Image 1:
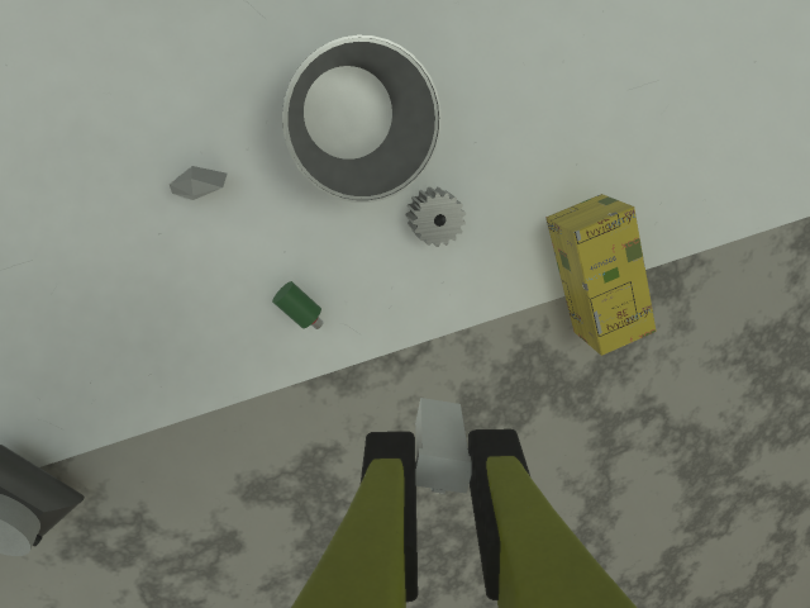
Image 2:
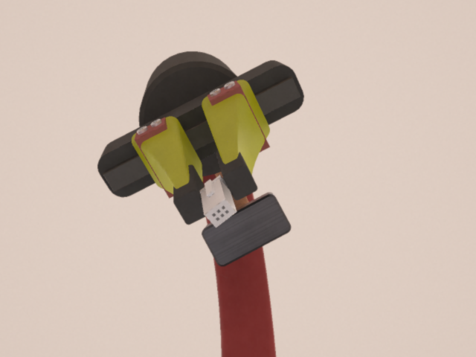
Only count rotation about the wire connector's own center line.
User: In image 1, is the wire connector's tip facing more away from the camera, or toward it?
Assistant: Away

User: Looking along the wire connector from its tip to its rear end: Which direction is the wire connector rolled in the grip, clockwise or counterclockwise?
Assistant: Counterclockwise

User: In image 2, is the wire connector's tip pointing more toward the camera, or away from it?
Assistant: Toward
